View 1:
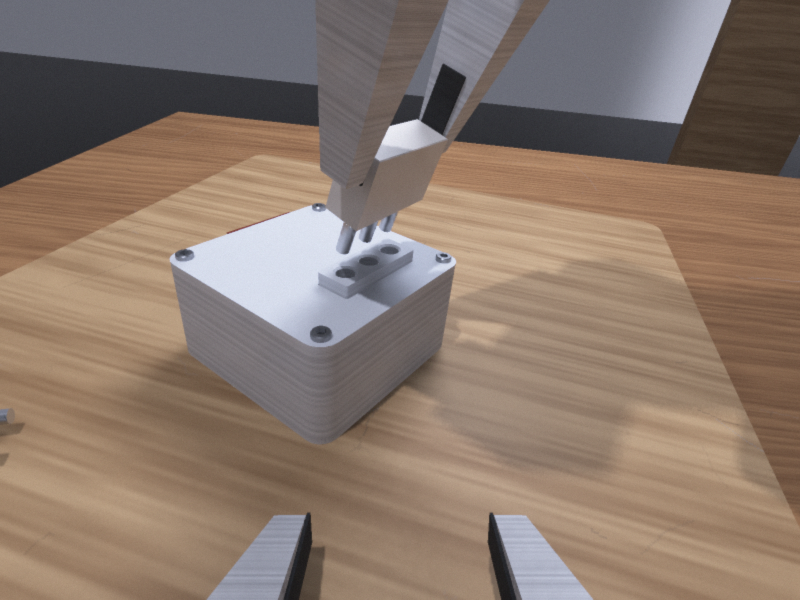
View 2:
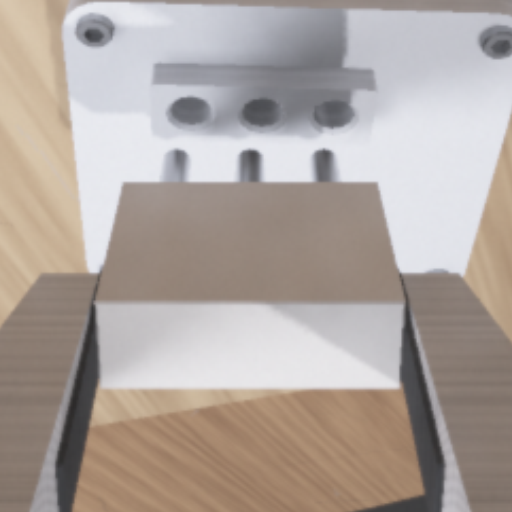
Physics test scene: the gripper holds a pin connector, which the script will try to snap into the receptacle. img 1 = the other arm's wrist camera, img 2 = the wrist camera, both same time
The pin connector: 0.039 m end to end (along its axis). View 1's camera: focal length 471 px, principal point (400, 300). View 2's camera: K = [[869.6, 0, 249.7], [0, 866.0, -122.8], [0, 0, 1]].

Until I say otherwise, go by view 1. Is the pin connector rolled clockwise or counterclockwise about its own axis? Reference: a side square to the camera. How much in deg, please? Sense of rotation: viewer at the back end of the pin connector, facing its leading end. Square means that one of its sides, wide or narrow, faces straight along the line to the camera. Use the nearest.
Clockwise, 28°

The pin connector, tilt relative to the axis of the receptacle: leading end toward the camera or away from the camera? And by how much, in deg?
Away, 11°

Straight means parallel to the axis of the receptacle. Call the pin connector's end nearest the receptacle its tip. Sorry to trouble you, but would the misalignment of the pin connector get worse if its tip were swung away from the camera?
Yes

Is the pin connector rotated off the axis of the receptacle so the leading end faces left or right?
Left

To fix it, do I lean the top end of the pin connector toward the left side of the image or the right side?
Left side

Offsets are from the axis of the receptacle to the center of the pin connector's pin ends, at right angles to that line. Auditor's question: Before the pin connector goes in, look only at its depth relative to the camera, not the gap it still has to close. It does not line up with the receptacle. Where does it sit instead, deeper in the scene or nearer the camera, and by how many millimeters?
Deeper in the scene, 3.9 mm

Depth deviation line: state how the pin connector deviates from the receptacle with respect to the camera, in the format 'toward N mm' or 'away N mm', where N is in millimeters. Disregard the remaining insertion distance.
away 3.9 mm
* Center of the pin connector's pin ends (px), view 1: (364, 238)
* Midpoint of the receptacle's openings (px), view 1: (368, 259)
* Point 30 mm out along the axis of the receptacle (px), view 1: (373, 176)
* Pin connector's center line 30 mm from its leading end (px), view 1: (391, 163)
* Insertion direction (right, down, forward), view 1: [-0.09, 0.84, 0.54]
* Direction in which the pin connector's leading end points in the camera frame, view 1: [-0.32, 0.69, 0.65]
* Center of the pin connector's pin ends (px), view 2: (250, 161)
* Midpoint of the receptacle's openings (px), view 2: (262, 115)
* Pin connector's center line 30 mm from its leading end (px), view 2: (250, 294)
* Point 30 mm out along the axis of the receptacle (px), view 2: (264, 282)
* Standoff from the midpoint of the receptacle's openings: 6.3 mm
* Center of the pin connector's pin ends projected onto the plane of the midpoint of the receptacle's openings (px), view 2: (250, 131)
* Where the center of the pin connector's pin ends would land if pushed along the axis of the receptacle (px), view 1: (364, 254)

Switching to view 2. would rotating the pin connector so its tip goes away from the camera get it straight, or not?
no

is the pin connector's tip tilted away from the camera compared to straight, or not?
yes
